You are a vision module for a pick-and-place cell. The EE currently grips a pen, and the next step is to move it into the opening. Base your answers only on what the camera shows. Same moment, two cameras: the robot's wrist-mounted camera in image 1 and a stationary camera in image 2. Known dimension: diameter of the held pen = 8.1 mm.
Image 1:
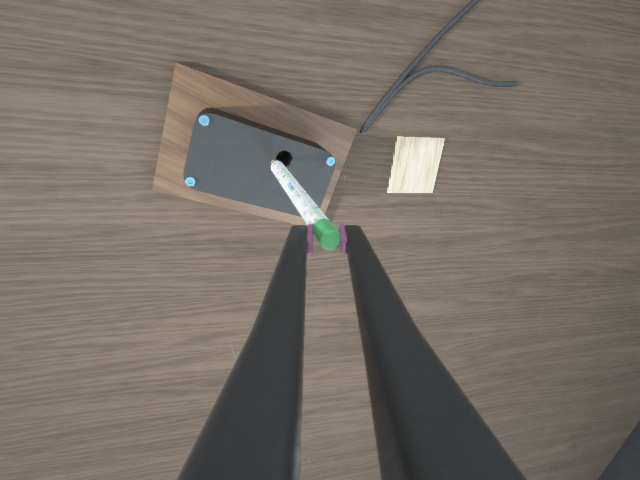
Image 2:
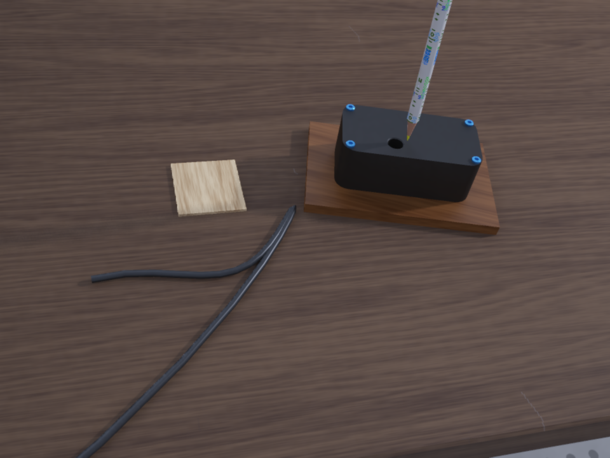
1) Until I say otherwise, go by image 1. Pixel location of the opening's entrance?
(284, 159)
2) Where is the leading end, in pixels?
(272, 160)
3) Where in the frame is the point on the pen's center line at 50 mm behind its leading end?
(287, 181)
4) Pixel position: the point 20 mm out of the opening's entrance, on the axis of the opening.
(289, 166)
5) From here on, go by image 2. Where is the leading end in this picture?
(407, 139)
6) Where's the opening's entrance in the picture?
(395, 143)
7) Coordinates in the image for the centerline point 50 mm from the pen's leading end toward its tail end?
(423, 79)
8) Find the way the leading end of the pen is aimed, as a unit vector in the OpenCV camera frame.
[-0.09, 0.66, 0.74]
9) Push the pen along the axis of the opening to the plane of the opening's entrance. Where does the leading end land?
(406, 141)
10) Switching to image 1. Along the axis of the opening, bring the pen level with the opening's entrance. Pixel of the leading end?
(272, 159)
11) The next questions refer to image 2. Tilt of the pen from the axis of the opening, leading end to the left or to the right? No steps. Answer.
right
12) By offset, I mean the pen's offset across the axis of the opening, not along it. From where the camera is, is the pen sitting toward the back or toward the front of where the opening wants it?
back
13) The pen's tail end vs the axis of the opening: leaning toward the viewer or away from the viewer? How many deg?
toward, 1.2°
